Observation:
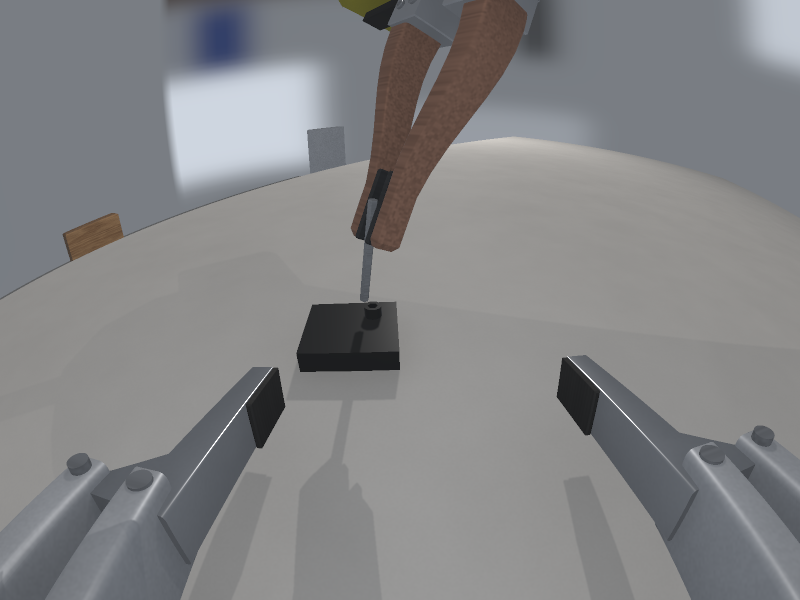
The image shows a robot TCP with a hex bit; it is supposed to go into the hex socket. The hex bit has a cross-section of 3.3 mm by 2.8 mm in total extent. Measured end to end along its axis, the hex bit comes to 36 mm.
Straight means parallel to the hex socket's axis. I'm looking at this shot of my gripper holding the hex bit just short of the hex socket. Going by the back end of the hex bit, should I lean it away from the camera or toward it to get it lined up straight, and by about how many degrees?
Away from the camera, 5°
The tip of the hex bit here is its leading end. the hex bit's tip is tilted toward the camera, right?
no
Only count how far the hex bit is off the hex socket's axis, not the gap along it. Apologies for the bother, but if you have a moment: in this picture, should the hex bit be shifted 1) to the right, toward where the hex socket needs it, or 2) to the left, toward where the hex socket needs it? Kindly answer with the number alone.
1
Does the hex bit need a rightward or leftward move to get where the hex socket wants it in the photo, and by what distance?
Rightward, 2.8 mm
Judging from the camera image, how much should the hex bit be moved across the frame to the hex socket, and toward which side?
2.8 mm toward the right
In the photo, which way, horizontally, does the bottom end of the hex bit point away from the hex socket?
Left
